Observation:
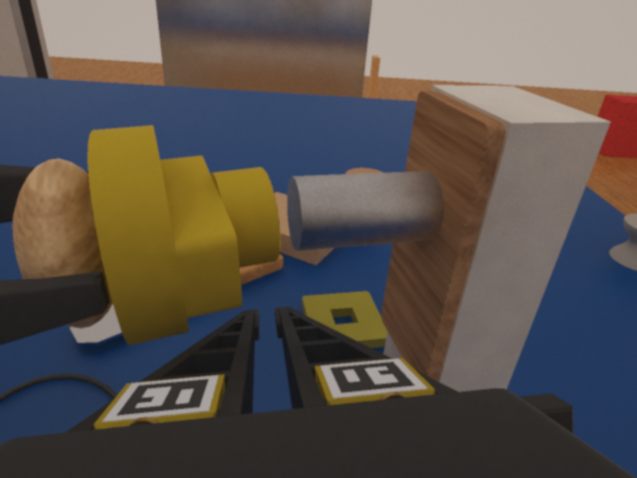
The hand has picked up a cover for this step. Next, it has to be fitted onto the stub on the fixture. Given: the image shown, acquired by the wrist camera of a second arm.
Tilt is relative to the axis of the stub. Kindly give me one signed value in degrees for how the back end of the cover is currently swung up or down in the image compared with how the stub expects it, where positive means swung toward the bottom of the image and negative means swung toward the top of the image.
+5°

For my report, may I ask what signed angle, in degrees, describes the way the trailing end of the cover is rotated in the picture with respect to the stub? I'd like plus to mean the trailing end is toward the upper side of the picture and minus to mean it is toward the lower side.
-5°

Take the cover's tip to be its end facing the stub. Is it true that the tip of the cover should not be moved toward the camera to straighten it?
No

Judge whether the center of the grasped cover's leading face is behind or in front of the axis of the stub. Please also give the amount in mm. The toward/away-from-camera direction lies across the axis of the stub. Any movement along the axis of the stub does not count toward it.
2.0 mm in front

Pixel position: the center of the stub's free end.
[293, 213]

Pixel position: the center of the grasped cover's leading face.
[267, 214]

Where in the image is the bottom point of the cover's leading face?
[274, 261]

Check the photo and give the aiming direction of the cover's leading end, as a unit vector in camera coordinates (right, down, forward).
[0.94, -0.16, 0.31]

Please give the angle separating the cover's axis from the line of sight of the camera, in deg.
78

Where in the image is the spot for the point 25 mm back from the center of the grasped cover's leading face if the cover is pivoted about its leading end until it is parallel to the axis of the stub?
[182, 219]

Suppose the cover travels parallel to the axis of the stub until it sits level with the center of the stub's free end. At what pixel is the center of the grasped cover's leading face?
[295, 213]
